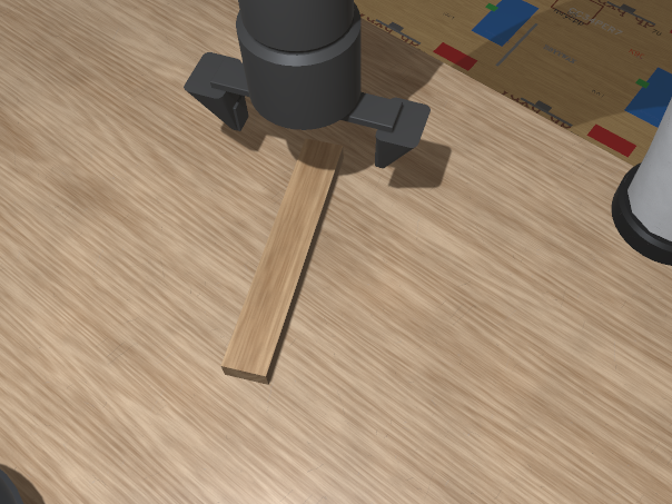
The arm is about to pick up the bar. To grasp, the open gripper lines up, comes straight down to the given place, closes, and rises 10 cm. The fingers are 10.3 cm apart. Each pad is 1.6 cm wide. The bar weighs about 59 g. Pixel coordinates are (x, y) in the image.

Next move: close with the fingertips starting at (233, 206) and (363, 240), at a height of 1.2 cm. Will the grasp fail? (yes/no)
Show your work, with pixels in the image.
Way in: clear.
The fingers overlap it by 0.3 cm from their tips.
Width at the pads: 3.1 cm
Once gripped, the pads press on it head-on.
Weight: about 59 g
Center of mass: (288, 251), 2.2 cm horizontally from the middle of where it's gripped
The pads can hold that.
Answer: no
